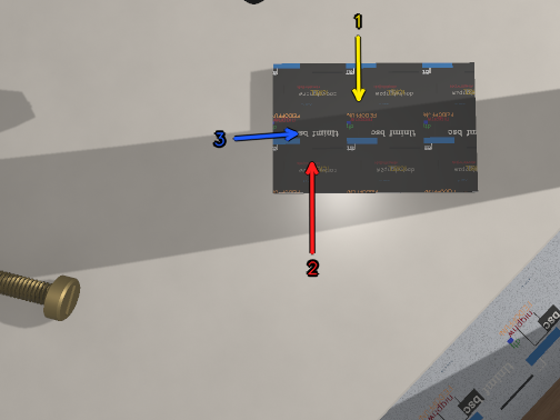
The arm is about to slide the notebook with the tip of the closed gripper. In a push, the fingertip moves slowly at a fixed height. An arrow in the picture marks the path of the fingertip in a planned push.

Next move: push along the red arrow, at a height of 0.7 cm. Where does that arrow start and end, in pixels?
From (312, 252) to (312, 164)

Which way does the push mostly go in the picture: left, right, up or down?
up

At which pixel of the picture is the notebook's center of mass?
(373, 128)

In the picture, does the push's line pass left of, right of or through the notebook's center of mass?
Left of it

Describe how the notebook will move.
It slides, and turns clockwise by about 15° (seen from above).
